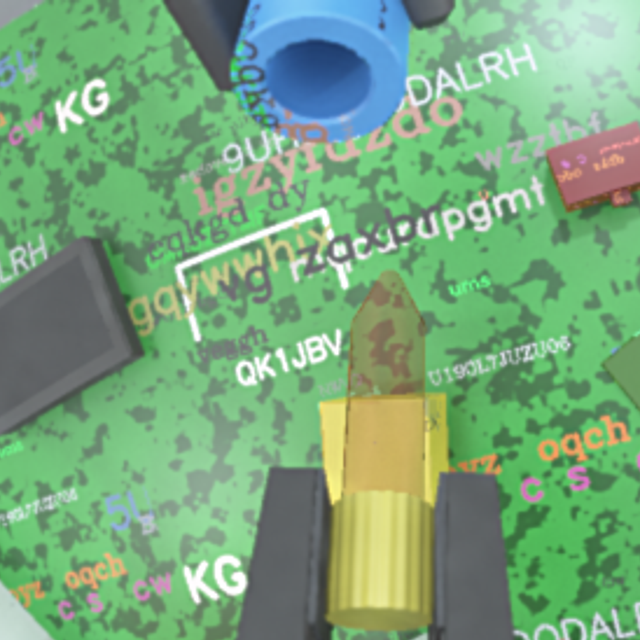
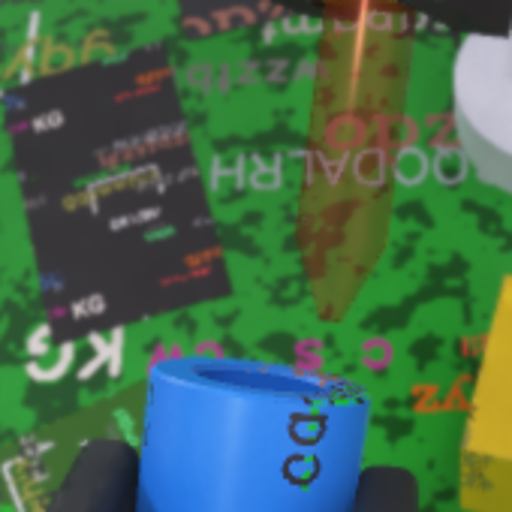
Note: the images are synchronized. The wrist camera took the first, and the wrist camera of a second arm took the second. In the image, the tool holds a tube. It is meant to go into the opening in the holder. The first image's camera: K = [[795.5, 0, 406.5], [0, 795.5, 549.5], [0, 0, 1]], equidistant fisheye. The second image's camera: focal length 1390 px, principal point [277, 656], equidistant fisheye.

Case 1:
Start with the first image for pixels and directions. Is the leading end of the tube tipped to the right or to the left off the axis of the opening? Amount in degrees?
left, 1 degree

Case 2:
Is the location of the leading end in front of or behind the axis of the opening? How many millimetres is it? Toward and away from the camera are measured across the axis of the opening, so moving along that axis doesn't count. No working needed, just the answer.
behind, 32.5 mm

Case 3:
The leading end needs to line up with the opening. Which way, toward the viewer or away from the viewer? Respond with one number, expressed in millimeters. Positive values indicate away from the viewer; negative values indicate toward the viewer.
-32.5

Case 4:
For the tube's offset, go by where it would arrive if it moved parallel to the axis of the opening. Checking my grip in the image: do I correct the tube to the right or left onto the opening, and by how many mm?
Left, 11.4 mm

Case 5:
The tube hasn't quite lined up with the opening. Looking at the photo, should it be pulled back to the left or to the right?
It should be pulled back to the left.
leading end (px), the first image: [390, 274]
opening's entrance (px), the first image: [317, 83]
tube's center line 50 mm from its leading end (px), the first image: [379, 616]
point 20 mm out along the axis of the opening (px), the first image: [298, 206]
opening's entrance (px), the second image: [261, 377]
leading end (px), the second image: [330, 319]
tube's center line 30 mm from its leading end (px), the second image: [364, 60]
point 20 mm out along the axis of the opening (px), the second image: [291, 158]
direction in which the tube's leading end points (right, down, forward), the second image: [-0.12, 0.93, 0.34]
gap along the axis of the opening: 2.4 mm
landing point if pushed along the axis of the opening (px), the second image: [327, 340]
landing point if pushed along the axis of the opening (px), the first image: [391, 262]
